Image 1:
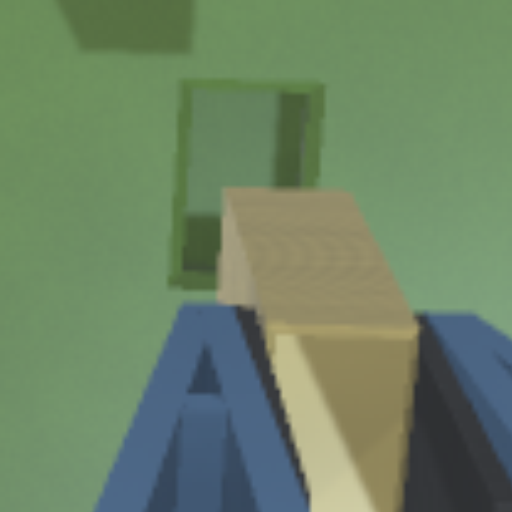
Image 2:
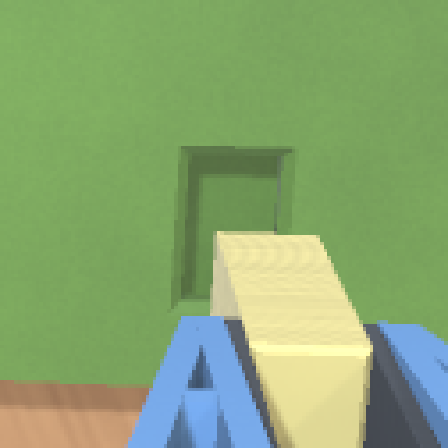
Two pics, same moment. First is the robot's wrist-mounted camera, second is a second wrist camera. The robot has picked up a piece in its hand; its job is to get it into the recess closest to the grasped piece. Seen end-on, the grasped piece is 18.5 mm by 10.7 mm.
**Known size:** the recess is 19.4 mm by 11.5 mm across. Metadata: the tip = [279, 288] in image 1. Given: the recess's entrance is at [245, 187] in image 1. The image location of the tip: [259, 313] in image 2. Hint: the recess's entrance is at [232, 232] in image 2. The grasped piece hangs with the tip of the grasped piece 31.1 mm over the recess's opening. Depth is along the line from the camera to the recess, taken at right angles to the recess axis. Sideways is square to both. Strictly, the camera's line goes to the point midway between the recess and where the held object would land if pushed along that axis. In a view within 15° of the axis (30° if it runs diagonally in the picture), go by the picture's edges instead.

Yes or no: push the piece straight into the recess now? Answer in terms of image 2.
Yes. It's lined up and straight, so push it straight in.
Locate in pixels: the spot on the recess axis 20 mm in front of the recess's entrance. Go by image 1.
[266, 248]
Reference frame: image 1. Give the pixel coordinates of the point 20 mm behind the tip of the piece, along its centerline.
[306, 370]
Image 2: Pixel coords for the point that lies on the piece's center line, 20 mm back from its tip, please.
[282, 380]
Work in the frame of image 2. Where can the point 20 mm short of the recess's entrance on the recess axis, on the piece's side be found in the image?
[248, 282]
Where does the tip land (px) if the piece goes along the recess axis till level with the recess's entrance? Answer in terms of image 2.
[232, 231]
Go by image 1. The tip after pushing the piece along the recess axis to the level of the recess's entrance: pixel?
[245, 188]
